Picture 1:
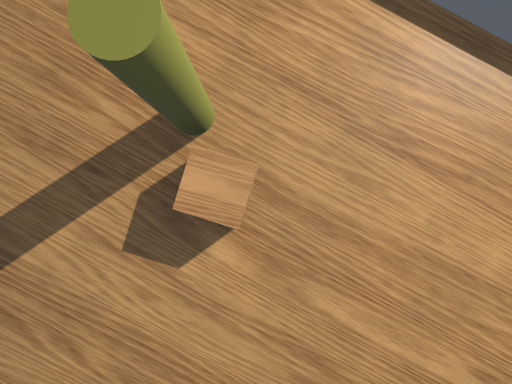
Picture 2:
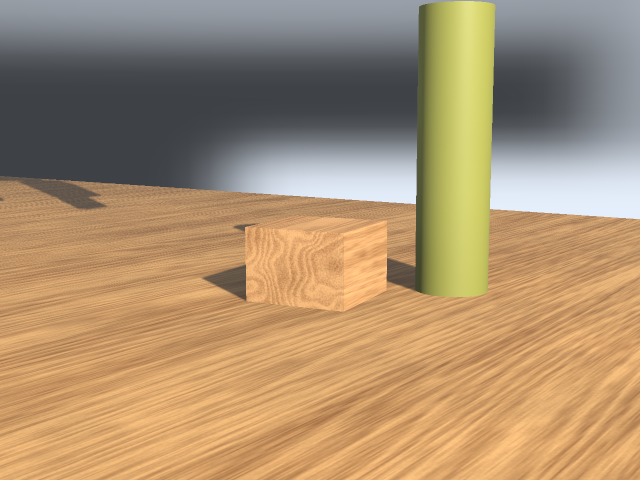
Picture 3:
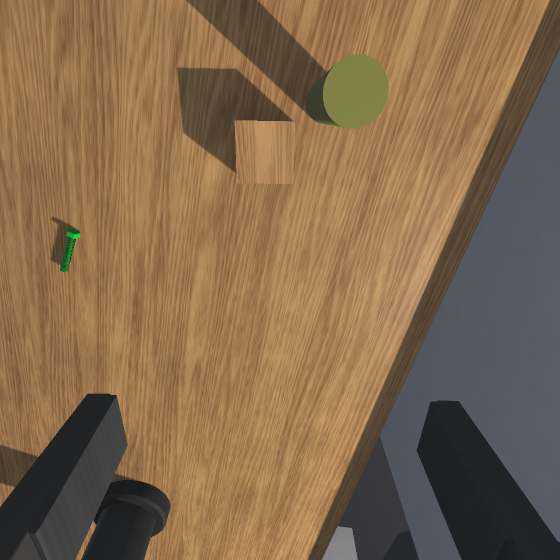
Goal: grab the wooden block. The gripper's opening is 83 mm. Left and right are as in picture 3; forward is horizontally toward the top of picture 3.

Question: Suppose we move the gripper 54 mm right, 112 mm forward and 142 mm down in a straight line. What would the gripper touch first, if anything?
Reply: Nothing
